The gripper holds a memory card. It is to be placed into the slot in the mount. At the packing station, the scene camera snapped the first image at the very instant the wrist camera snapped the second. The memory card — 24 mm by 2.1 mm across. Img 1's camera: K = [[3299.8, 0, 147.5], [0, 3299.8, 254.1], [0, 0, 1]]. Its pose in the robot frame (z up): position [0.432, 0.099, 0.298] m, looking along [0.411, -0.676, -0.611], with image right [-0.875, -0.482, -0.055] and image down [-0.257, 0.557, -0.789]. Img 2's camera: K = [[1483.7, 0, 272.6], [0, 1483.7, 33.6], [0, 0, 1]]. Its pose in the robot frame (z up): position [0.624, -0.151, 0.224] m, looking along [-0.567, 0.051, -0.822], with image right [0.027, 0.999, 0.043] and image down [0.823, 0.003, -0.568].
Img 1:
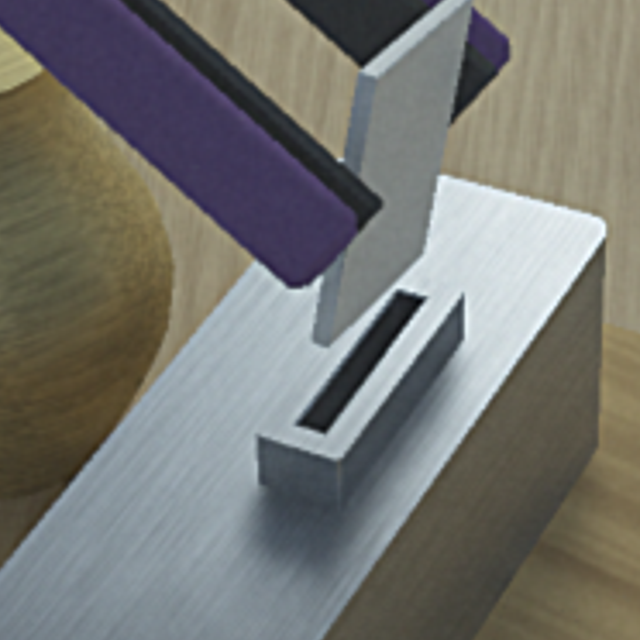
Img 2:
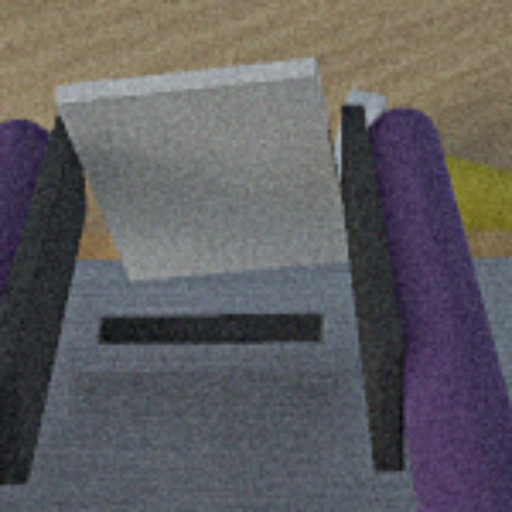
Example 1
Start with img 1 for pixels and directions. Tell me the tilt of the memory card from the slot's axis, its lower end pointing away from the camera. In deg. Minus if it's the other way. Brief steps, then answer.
If it were straight, the memory card would be seen about 51° from end-on
It's seen about 59° from end-on
Its back end leans 59 - 51 = 8° farther from the camera, so its lower end points closer to the camera
Answer: -8
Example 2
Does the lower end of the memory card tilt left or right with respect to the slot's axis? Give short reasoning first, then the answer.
Lower end at (368, 298)
30 mm back along its center line: (414, 49)
If it were straight, that would be at (364, 65)
The difference has a component of 50.8 px right
At about 9.93 px/mm, that's 50.8 / 9.93 = 5.1 mm
Its back end leans asin(5.1 / 30) = 10° that way, so its lower end points left
Answer: Left
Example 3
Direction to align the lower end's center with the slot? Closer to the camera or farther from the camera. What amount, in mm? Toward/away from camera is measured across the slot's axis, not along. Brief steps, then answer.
Img 1: lower end at (368, 298), slot at (362, 359)
Img 2: lower end at (241, 263), slot at (212, 327)
Let g be the gap along the axis, d the offset away from img 1's camera, and s the offset to the right in img 1
s ≈ 0.8 mm
In img 1 it looks 6.4 mm out along the axis: 0.77 g + 0.64 d = 6.4
In img 2 it looks 2.9 mm across the axis (right is positive): -0.88 d - 0.47 s = 2.9
Solving: g = 11.4 mm, d = -3.7 mm
Answer: Farther, 3.7 mm
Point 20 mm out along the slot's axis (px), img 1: (359, 213)
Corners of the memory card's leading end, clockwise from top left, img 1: (310, 343), (406, 249), (423, 256), (328, 350)
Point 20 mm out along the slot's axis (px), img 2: (214, 247)
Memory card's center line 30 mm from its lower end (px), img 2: (189, 92)
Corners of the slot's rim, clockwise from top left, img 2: (100, 314), (323, 312), (325, 340), (98, 342)
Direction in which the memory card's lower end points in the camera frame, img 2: [0.14, 0.64, 0.76]
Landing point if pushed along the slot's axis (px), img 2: (238, 307)
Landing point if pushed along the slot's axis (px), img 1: (370, 381)
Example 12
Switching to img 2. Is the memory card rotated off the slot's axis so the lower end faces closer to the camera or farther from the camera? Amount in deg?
Closer, 5°
